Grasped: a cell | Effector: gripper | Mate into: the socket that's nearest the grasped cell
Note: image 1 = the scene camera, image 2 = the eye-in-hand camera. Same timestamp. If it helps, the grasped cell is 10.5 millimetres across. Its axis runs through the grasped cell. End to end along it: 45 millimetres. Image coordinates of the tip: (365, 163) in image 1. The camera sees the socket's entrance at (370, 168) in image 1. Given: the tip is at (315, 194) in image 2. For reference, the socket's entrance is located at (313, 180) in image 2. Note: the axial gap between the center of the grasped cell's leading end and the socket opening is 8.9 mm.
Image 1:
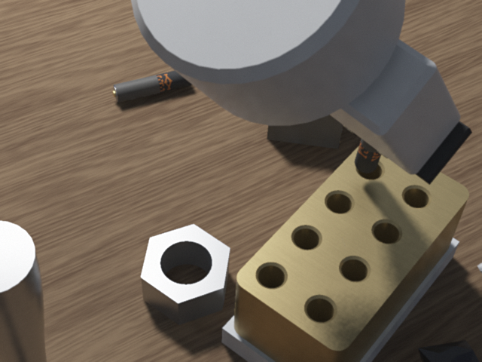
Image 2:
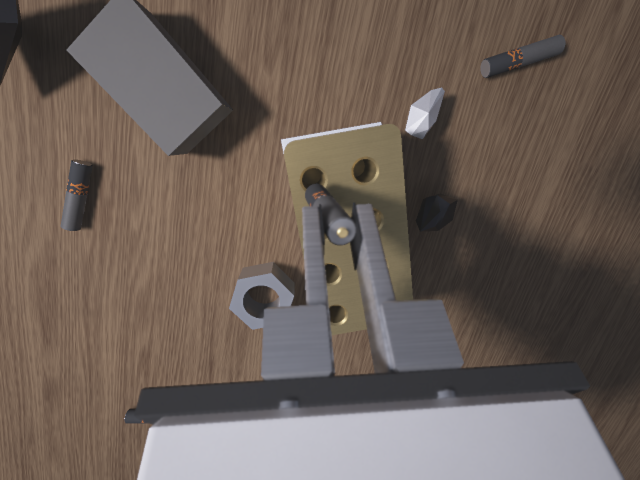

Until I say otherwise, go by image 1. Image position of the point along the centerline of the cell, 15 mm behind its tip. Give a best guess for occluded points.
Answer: (371, 146)
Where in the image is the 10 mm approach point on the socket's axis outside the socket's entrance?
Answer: (373, 154)
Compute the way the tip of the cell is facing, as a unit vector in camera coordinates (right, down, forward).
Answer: [-0.04, 0.46, 0.89]
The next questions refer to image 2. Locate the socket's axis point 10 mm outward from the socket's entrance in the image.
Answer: (314, 182)
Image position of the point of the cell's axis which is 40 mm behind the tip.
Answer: (338, 227)
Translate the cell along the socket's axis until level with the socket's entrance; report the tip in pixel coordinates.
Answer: (314, 191)
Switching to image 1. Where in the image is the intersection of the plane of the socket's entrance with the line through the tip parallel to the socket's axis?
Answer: (363, 175)
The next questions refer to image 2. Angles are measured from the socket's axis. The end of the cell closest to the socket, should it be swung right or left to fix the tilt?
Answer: It should be swung right.
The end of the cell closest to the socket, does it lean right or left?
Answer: It leans left.
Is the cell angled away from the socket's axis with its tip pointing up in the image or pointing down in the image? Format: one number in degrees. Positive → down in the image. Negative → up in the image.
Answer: -7
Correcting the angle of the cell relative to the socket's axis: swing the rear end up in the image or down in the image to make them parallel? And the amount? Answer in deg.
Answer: Up, 7°
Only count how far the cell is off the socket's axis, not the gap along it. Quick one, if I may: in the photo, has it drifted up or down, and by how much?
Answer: Down, 5.6 mm
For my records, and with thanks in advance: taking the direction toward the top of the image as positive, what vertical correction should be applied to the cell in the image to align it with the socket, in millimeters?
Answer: +5.6 mm
